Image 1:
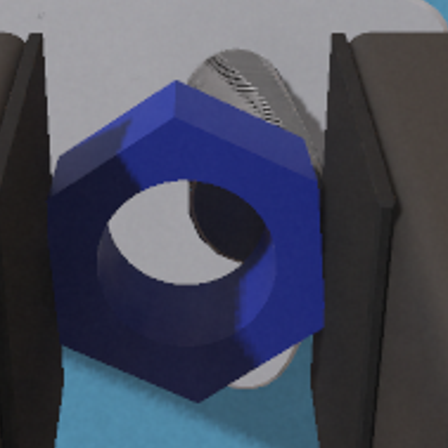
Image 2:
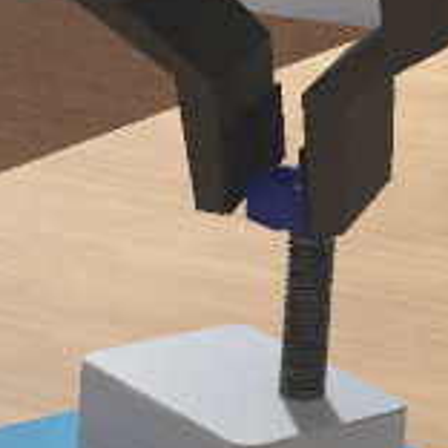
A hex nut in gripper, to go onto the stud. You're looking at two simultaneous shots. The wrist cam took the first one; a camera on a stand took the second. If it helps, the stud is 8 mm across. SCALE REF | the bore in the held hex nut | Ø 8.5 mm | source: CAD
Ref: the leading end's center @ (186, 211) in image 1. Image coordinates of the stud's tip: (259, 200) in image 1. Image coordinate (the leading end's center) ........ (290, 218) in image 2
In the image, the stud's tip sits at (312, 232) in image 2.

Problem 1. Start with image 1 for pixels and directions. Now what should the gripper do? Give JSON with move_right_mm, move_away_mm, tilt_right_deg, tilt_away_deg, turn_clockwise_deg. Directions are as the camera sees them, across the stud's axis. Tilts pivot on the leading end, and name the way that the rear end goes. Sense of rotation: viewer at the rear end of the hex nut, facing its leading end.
{"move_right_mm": 4.0, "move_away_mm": 0.5, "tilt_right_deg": 1, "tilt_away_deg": -4, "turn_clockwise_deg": 0}
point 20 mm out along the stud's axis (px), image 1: (296, 363)
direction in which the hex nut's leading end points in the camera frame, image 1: [0.00, -0.24, 0.97]
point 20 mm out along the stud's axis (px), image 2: (320, 111)
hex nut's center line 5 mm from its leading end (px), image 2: (291, 188)
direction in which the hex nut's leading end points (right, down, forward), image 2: [-0.04, 0.99, 0.11]
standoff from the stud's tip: 2 mm
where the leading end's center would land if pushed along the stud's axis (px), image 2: (290, 228)
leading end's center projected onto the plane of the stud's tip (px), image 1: (186, 200)
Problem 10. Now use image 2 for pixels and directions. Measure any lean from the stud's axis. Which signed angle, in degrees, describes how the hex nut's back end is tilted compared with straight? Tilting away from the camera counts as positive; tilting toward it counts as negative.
-3°
